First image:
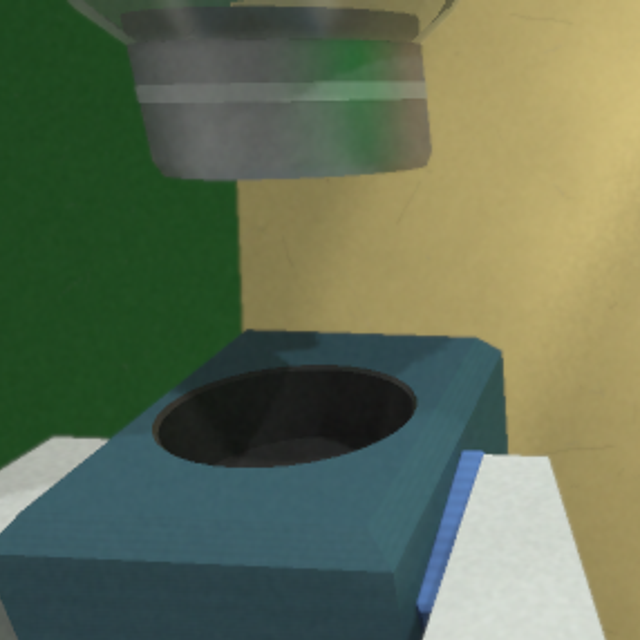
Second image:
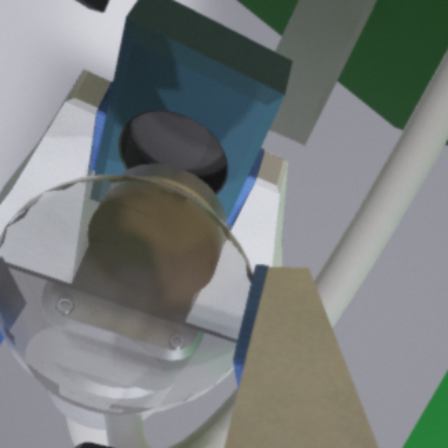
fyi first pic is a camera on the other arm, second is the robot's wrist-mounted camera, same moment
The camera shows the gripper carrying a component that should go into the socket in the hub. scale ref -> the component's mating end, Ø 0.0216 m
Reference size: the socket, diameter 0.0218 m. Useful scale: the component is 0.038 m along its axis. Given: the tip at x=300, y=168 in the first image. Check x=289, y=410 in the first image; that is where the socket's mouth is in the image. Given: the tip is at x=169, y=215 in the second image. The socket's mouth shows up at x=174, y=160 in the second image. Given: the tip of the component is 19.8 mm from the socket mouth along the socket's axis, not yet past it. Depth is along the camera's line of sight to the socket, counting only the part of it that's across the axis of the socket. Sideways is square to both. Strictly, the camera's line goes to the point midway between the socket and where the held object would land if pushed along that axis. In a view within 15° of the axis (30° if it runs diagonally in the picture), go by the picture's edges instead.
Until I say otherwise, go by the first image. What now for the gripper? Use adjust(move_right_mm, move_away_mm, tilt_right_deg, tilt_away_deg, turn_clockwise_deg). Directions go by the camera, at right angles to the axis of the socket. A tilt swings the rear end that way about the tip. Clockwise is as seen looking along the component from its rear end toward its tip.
adjust(-4.4, -2.5, 0, -6, 0)
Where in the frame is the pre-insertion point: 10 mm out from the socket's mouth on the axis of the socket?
x=267, y=300
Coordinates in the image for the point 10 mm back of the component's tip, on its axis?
x=277, y=28
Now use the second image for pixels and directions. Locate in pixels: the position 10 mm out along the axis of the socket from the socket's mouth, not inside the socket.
x=161, y=190
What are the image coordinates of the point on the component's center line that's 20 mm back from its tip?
x=136, y=287
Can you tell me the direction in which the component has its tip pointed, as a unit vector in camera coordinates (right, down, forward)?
[0.05, -0.70, 0.71]
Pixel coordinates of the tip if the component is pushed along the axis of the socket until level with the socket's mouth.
x=193, y=152
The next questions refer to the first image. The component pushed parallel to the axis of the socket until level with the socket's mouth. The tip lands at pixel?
x=337, y=394
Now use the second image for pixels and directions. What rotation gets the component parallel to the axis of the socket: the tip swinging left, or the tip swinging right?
left
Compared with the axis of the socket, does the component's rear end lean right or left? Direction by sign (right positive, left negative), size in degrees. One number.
-2
